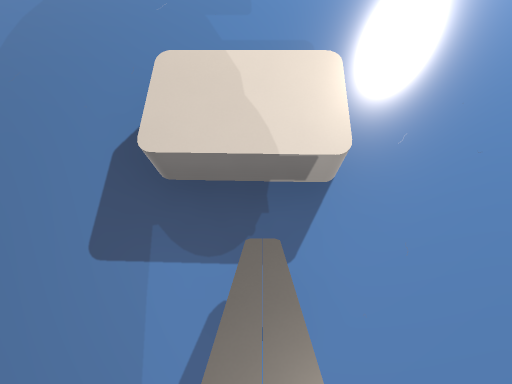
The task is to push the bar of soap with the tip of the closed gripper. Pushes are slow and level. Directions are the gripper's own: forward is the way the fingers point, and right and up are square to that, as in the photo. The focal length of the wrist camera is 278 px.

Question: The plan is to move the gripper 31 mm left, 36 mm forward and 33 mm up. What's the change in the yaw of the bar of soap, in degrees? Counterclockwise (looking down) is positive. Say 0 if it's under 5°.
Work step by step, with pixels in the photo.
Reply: The push goes from [262, 242] to [197, 139].
In the photo, it goes mostly up.
The center of mass is at [247, 115].
The push's line passes left of the center of mass.
Pushing up, left of the center of mass, turns it clockwise.
Answer: -17
